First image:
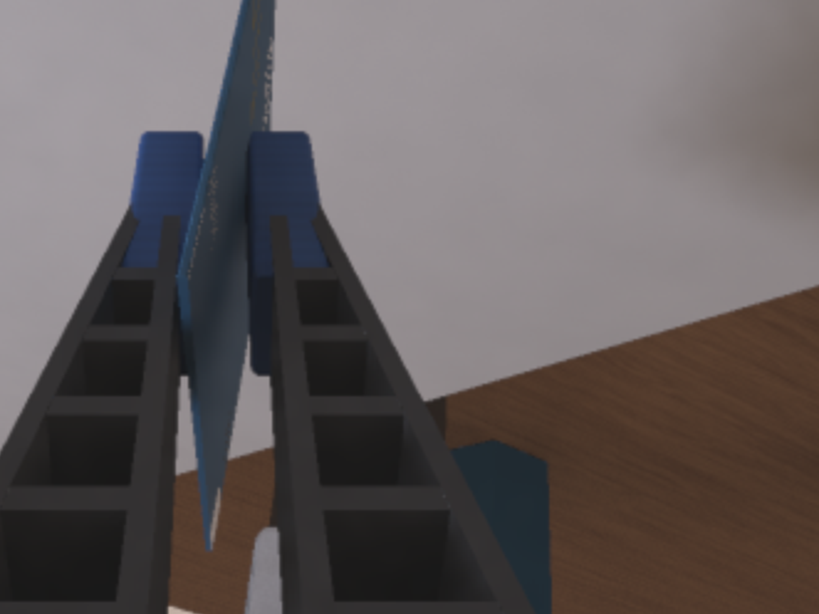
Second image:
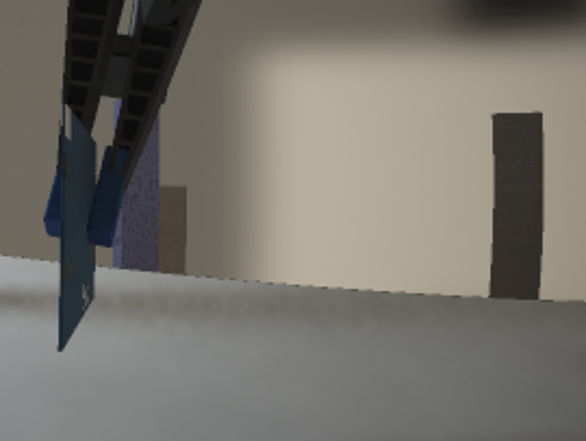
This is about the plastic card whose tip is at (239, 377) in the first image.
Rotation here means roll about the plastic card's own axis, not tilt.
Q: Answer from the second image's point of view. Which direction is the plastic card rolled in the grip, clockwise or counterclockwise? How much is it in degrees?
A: 10° counterclockwise
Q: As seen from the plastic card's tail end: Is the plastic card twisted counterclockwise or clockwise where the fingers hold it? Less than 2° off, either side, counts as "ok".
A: Clockwise
